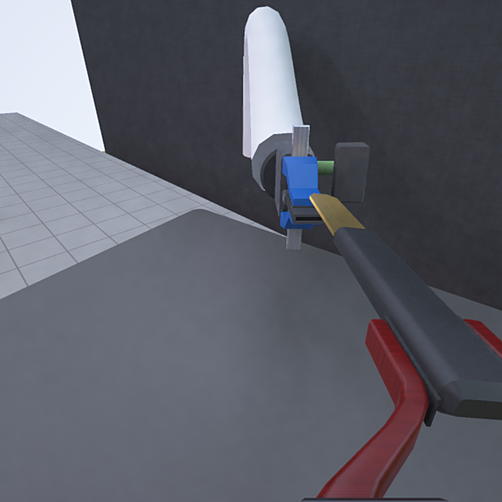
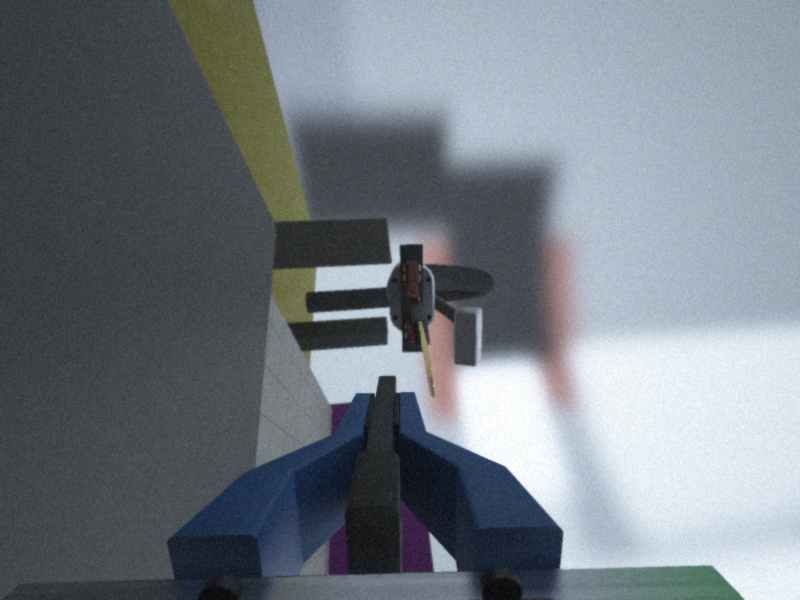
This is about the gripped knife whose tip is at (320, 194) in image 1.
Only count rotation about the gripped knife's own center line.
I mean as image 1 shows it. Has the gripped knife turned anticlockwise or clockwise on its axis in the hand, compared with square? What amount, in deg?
clockwise, 6°
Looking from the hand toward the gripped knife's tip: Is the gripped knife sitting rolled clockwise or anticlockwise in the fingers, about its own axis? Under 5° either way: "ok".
clockwise
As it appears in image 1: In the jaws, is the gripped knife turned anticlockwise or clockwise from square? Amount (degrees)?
clockwise, 6°
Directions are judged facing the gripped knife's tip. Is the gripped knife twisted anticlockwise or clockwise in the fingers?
anticlockwise
